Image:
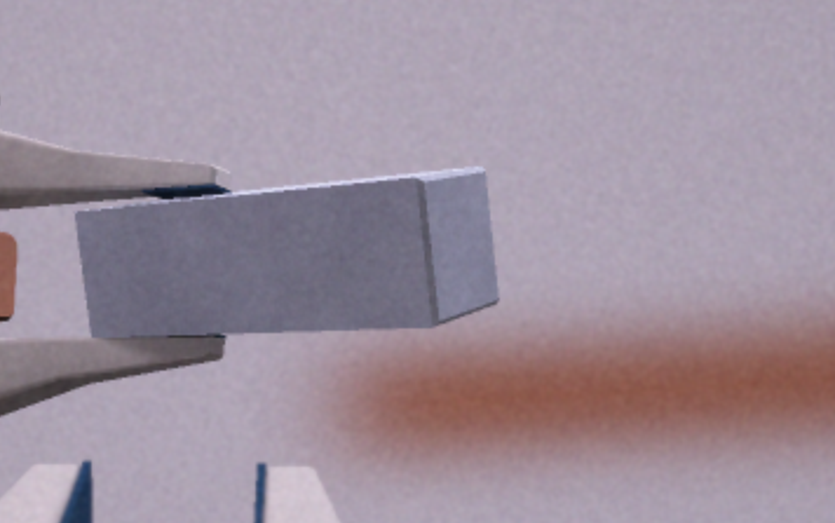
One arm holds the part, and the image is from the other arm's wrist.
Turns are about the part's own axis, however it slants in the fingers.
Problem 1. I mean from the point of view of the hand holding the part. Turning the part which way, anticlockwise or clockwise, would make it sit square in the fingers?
Anticlockwise
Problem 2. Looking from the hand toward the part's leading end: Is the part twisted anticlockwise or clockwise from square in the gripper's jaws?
Clockwise
